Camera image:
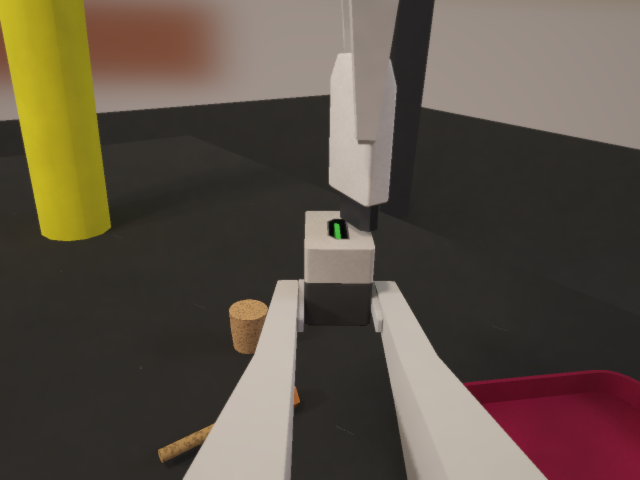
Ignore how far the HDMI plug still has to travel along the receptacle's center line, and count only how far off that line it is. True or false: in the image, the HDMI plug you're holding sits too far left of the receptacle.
False
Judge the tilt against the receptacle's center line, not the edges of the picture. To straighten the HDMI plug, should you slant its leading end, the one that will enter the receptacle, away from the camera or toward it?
toward
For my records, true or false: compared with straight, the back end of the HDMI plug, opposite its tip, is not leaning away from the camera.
True
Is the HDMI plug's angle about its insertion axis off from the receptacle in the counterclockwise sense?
Yes.
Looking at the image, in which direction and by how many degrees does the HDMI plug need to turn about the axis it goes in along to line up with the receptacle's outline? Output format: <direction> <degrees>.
clockwise 30
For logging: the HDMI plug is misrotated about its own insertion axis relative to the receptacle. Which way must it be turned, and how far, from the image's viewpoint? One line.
clockwise 30 degrees
